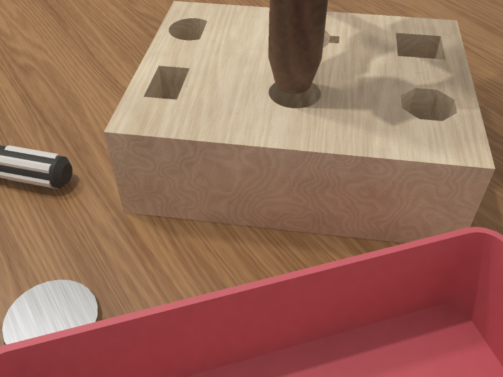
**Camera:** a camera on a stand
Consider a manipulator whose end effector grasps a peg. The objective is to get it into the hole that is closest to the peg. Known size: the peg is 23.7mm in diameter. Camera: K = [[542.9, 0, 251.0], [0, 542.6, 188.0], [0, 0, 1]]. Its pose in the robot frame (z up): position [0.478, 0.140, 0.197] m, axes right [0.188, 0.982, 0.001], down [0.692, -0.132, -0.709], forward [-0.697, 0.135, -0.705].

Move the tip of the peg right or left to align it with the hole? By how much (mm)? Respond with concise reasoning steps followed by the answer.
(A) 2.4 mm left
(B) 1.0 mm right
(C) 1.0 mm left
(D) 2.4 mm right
Tip at x=293, y=83, hole at x=294, y=92
Gap along the axis ≈ 4.8 mm
Pushed straight in, it lands at x=292, y=92
Its miss has a component of 2.2 px left
Scale that way ≈ 2.15 px/mm
Offset = 2.2 / 2.15 = 1.0 mm
=> B

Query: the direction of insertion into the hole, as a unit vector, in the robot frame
[0.00, 0.00, -1.00]

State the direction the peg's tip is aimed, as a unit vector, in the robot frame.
[0.00, 0.00, -1.00]

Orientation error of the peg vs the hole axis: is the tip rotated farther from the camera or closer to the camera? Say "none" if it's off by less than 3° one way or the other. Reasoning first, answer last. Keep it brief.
If it were straight, the peg would be seen about 56° from end-on
It's seen about 56° from end-on
Its top leans 56 - 56 = 0°
=> none

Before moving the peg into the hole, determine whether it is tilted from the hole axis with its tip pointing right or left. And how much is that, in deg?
0°

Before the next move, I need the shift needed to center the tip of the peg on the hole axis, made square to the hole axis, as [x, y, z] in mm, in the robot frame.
[0.5, 0.9, 0.0]
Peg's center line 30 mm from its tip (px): x=297, y=23
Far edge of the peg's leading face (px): x=293, y=73
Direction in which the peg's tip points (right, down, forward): [0.00, 0.71, 0.70]
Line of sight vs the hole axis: 55°
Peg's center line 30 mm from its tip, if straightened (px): x=297, y=23
